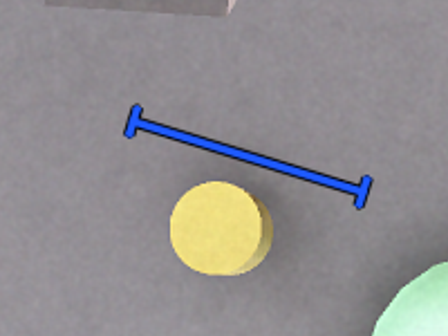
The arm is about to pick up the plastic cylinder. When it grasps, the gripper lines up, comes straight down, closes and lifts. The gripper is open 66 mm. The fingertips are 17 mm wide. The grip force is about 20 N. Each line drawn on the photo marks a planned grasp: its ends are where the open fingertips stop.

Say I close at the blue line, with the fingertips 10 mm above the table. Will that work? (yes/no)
no
